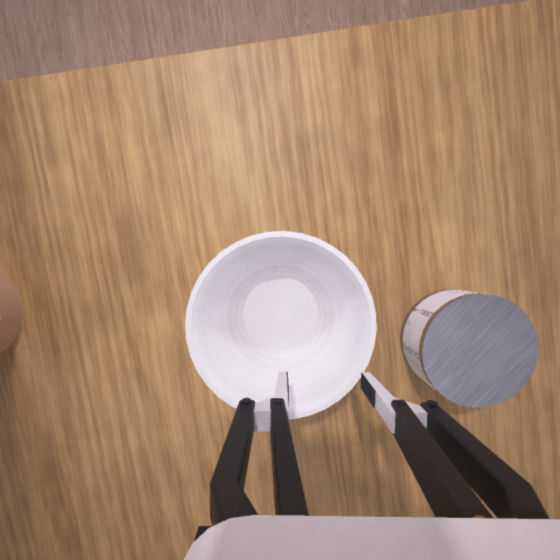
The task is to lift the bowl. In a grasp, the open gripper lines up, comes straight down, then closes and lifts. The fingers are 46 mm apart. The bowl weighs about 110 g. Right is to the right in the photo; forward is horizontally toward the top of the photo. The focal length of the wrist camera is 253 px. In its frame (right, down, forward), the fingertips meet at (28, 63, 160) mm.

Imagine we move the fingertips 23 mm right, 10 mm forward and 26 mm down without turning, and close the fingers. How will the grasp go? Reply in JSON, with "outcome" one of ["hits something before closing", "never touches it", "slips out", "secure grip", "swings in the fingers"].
{"outcome": "swings in the fingers"}

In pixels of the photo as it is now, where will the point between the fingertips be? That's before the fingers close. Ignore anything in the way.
(349, 350)

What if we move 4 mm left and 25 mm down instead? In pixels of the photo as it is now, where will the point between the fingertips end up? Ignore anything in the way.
(312, 363)

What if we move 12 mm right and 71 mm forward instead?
(344, 266)
